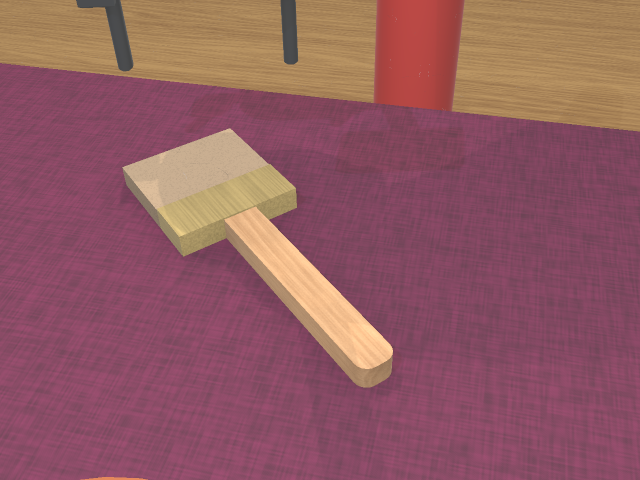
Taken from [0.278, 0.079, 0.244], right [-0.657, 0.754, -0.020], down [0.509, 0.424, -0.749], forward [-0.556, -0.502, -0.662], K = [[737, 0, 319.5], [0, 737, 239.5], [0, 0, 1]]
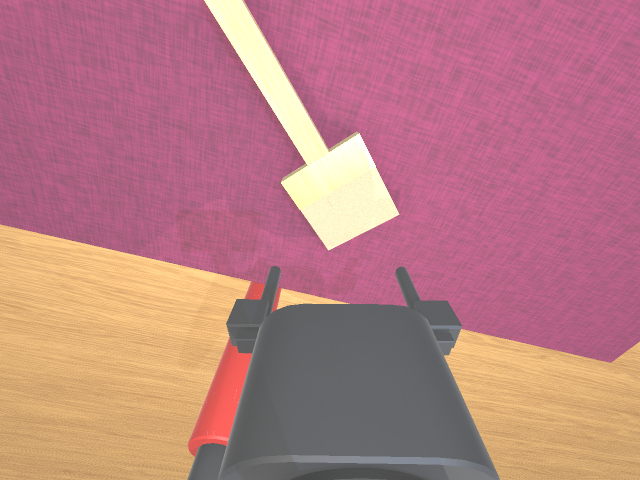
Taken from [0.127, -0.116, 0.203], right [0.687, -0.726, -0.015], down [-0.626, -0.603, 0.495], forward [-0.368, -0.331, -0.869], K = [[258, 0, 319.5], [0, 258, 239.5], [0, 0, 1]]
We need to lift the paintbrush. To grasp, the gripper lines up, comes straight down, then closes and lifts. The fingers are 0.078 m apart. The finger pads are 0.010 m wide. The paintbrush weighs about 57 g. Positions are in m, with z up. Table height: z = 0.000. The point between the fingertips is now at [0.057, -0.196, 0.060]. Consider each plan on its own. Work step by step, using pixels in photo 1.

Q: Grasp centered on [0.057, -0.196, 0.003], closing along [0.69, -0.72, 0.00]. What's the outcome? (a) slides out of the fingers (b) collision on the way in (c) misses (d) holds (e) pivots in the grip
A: Open fingertips: [152, 157] and [289, 152]
Their height above the table: 0.003 m
Way in: clear.
The fingers overlap it by 0.009 m from their tips.
They meet a corner or a slope.
That's too steep for friction to hold.
Answer: a

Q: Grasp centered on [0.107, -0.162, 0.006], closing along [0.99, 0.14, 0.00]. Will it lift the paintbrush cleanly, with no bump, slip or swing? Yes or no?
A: Open fingertips: [139, 263] and [241, 179]
Their height above the table: 0.006 m
Way in: a finger hits the paintbrush at [251, 168].
Answer: No
